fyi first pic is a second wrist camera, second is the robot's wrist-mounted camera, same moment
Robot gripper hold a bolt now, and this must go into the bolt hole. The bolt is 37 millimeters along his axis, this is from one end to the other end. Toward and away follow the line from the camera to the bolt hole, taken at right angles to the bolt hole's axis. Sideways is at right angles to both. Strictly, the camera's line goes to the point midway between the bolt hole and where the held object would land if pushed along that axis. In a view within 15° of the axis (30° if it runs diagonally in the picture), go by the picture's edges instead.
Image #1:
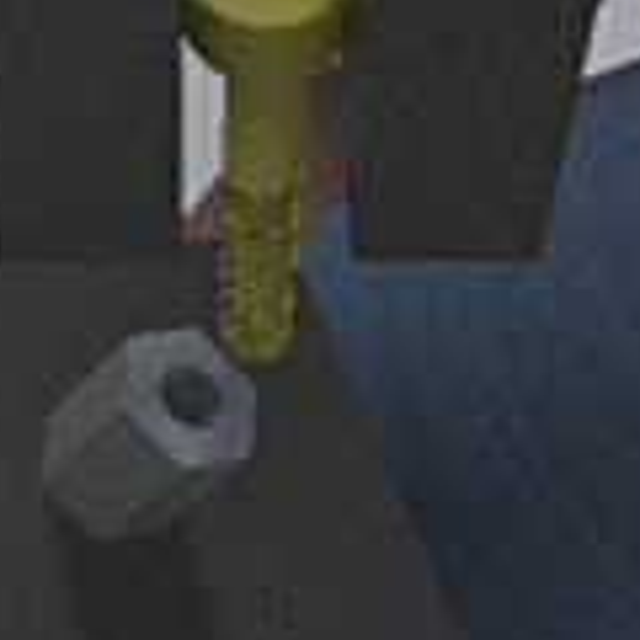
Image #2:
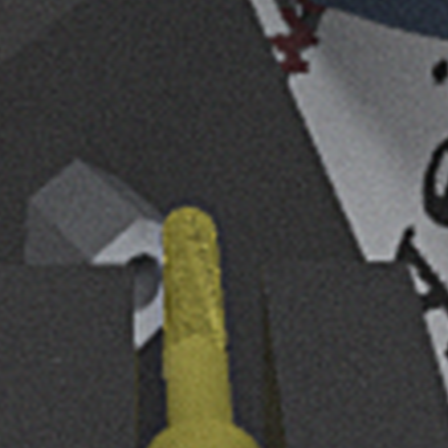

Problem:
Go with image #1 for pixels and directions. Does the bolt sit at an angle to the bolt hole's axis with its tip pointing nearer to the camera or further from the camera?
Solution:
further
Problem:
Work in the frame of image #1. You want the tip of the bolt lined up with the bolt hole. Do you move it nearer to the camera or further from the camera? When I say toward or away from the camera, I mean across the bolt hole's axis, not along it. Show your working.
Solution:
Image #1: tip at [255, 332], bolt hole at [190, 396]
Image #2: tip at [188, 234], bolt hole at [138, 283]
Let g be the gap along the axis, d the offset away from image #1's camera, and s the offset downward in image #1
s ≈ -0.2 mm
In image #1 it looks 6.4 mm out along the axis: 0.68 g + 0.74 d = 6.4
In image #2 it looks -5.8 mm across the axis (down is positive): -0.98 d - 0.18 s = -5.8
Solving: g = 2.9 mm, d = 6.0 mm
Final answer: nearer
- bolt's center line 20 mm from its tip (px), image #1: [261, 155]
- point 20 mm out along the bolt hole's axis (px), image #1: [350, 250]
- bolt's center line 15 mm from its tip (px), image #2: [194, 335]
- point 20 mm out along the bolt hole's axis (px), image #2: [265, 405]
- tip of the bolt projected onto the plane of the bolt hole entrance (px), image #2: [171, 218]
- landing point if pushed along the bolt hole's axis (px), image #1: [234, 352]
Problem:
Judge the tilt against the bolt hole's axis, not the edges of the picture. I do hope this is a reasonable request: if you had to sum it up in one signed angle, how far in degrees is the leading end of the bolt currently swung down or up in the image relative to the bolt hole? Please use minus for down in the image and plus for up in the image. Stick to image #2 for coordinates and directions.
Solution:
+22°
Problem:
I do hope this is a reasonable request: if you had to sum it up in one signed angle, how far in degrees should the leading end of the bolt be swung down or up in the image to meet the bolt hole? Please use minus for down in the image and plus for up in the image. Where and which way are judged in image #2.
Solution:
-22°
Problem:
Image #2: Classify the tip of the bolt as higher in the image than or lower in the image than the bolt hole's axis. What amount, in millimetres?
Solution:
higher, 5.9 mm
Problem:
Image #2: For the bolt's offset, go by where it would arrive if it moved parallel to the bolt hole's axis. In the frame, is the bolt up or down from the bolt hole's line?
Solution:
It's up from the line in the frame.
